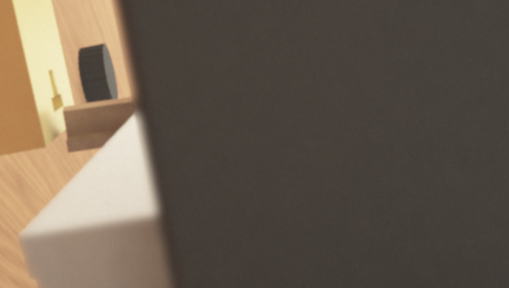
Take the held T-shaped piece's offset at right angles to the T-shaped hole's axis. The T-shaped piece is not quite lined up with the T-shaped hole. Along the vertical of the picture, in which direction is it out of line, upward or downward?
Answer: Downward

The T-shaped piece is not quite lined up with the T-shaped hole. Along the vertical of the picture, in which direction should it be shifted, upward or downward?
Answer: Upward

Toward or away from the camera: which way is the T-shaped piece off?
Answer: Toward the camera

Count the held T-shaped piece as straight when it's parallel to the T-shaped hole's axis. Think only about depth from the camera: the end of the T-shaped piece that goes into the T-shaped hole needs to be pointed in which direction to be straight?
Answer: Away from the camera

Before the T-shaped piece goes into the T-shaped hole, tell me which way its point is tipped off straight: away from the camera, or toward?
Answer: Toward

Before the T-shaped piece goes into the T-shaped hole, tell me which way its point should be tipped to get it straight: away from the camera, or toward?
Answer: Away

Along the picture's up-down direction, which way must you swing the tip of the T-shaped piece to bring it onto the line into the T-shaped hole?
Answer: Downward
